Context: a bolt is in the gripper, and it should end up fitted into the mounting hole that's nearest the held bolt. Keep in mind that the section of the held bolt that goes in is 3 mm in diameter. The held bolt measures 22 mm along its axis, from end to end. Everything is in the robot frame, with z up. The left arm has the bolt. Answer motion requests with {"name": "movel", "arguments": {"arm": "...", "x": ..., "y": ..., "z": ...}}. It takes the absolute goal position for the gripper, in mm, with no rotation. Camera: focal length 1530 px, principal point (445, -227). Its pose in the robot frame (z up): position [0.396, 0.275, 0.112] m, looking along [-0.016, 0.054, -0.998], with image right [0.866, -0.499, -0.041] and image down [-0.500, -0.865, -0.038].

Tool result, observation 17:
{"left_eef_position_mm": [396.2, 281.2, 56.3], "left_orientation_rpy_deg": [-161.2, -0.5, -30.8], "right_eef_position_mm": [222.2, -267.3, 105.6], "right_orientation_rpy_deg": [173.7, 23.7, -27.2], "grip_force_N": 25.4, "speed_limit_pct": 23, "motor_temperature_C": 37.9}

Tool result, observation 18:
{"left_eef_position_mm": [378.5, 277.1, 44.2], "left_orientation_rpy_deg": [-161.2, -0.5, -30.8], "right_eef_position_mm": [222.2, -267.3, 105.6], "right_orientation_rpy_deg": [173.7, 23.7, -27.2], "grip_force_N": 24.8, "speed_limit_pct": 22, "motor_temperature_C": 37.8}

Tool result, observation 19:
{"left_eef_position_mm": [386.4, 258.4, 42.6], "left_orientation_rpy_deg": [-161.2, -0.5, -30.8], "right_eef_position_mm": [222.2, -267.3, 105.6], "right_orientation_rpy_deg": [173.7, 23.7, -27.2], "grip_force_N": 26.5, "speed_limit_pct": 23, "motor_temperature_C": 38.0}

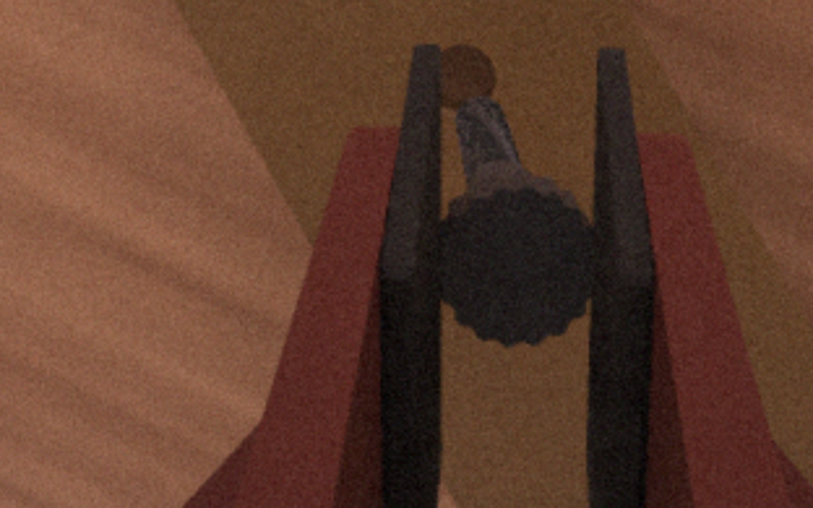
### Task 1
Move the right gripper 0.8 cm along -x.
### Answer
{"name": "movel", "arguments": {"arm": "right", "x": 214.2, "y": -267.3, "z": 105.6}}
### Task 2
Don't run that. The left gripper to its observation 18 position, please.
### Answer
{"name": "movel", "arguments": {"arm": "left", "x": 378.5, "y": 277.1, "z": 44.2}}
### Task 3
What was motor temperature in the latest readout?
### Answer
38.0 C
